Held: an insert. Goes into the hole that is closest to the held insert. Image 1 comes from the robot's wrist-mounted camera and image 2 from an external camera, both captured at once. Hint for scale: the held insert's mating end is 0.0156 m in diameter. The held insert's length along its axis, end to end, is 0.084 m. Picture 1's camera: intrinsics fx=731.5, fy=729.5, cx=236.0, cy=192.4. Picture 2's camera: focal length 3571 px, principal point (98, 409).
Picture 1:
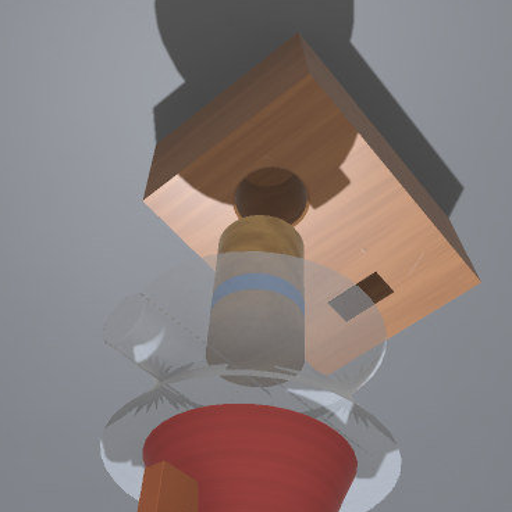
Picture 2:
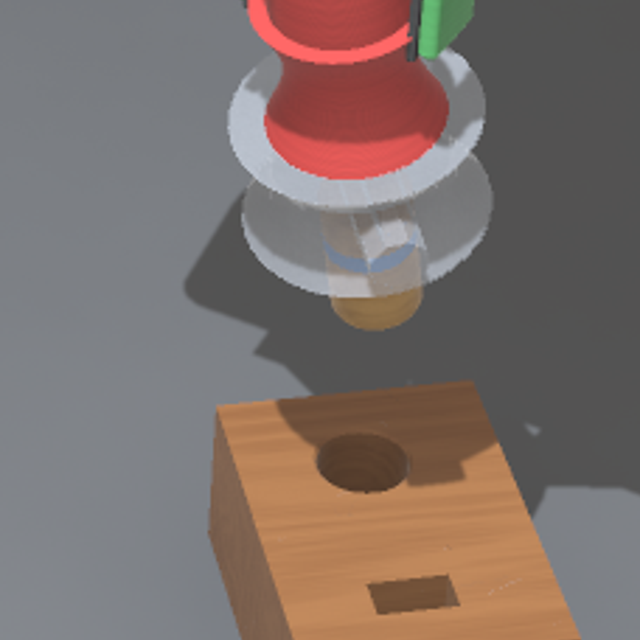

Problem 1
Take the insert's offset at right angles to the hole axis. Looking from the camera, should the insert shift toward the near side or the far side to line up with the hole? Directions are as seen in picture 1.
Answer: Far side
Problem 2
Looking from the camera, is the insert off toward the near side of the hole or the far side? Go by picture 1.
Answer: Near side
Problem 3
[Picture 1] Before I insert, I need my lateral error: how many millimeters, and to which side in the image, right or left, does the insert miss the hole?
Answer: 2.6 mm, left
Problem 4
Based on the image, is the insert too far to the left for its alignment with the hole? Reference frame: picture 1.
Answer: Yes
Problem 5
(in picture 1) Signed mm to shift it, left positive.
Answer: -2.6 mm
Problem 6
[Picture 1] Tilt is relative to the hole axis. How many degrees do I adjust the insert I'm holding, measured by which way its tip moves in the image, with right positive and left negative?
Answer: -5°
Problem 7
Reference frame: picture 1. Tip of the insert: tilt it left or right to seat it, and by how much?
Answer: Left by 5°
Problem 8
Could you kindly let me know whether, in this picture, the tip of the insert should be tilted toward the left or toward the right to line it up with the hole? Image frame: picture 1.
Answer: The tip should be tilted toward the left.
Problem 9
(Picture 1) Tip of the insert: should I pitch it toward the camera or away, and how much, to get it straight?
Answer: Away, 12°
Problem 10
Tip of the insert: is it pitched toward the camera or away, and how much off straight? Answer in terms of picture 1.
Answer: Toward, 12°
